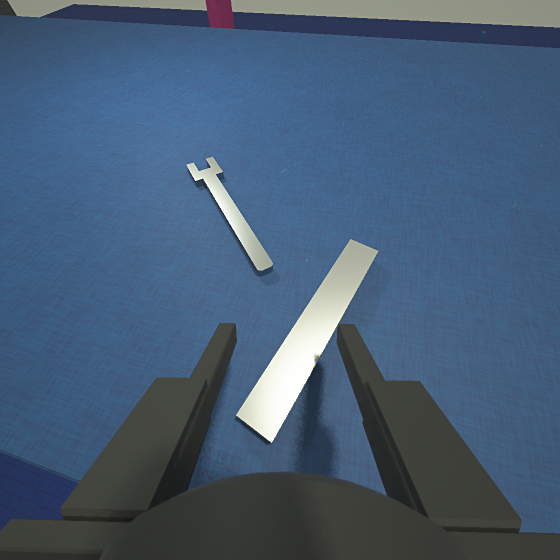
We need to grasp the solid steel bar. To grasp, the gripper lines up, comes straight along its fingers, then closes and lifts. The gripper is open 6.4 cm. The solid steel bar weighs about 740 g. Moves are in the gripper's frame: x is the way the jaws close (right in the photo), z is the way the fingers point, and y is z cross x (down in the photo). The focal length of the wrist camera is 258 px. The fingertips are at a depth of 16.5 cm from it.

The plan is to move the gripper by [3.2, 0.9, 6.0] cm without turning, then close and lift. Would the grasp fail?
Yes
